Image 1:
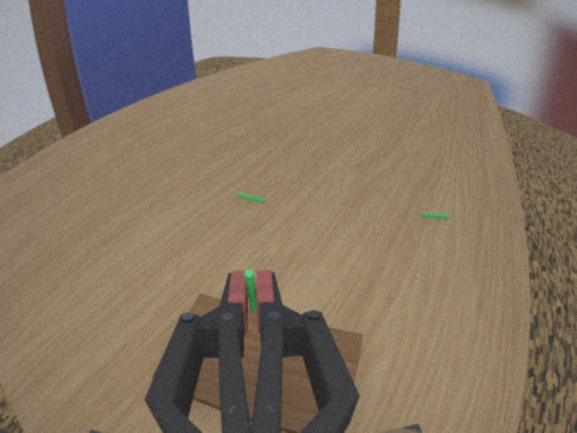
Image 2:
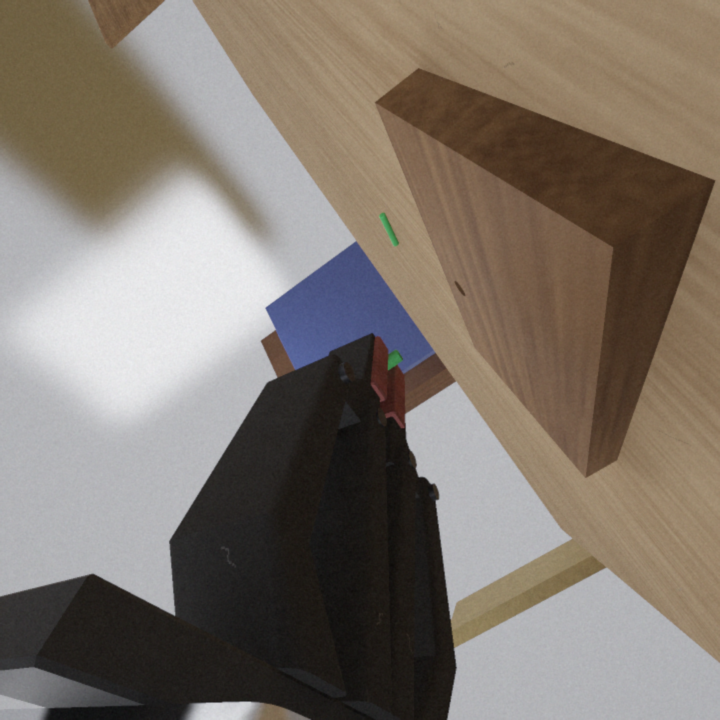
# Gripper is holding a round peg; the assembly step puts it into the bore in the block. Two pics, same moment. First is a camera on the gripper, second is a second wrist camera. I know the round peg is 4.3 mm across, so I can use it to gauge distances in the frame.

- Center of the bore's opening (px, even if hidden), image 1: (267, 327)
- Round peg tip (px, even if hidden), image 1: (254, 308)
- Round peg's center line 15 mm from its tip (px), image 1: (251, 291)
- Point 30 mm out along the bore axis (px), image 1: (264, 298)
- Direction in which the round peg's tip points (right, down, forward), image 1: [0.02, 0.76, 0.65]
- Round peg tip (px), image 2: (400, 354)
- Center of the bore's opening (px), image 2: (459, 288)
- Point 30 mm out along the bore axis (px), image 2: (379, 342)
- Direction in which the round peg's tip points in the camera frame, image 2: [0.82, -0.55, -0.13]
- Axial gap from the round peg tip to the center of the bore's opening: 26.6 mm
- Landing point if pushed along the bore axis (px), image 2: (472, 306)
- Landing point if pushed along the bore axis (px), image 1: (258, 333)
